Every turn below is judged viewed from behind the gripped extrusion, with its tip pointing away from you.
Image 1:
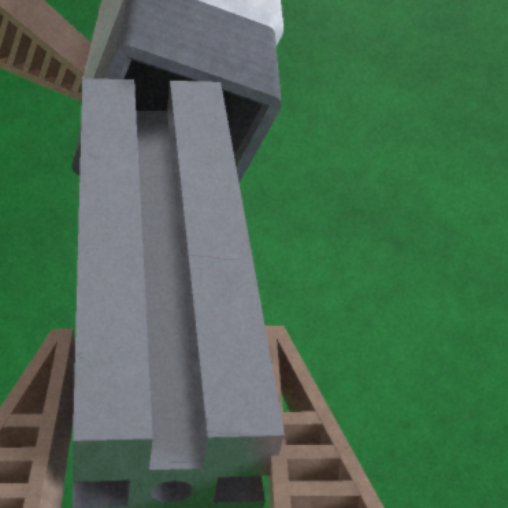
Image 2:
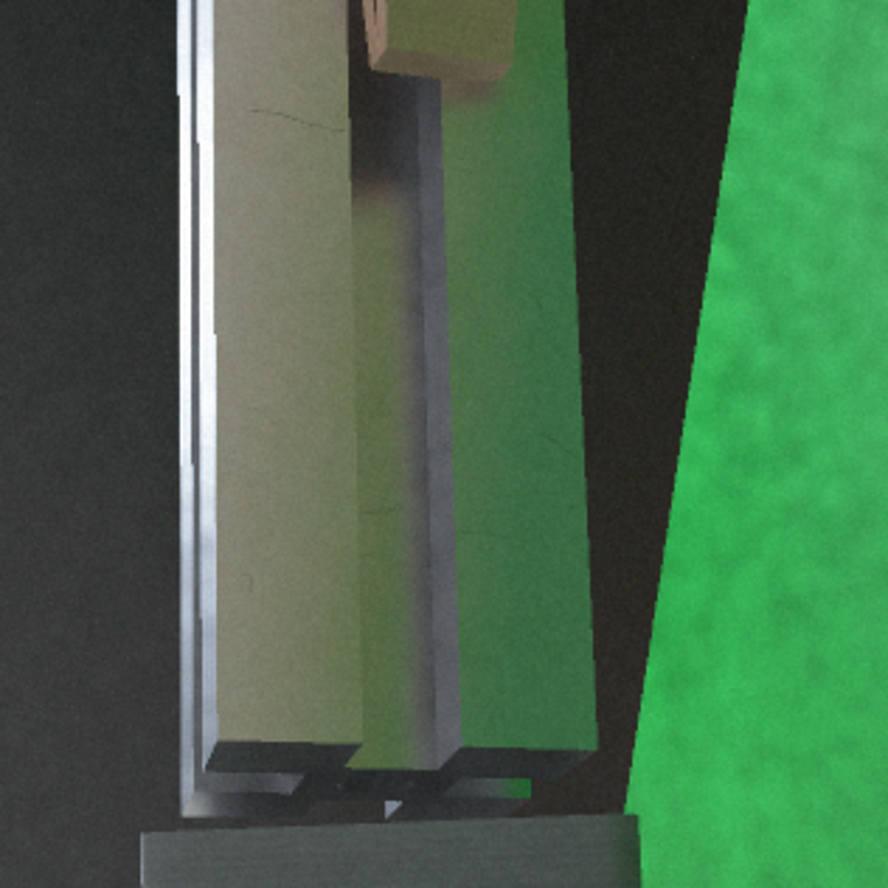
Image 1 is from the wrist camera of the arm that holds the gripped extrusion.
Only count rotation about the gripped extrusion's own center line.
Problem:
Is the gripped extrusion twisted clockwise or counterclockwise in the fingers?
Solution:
Clockwise

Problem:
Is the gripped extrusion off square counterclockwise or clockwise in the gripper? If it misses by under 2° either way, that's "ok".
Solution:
Clockwise
